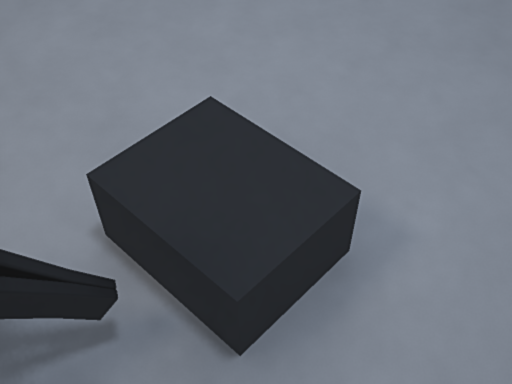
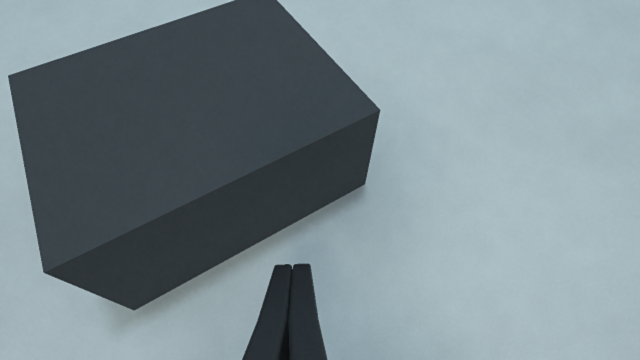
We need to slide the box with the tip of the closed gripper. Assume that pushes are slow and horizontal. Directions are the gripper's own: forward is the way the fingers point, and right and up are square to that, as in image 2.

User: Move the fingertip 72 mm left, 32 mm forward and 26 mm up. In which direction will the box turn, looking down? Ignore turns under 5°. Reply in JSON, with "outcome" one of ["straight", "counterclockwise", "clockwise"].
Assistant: {"outcome": "clockwise"}

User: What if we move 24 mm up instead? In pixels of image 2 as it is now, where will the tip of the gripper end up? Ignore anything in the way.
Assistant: (289, 224)

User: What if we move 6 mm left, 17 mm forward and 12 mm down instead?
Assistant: (281, 286)

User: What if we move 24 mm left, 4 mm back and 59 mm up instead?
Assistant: (190, 116)
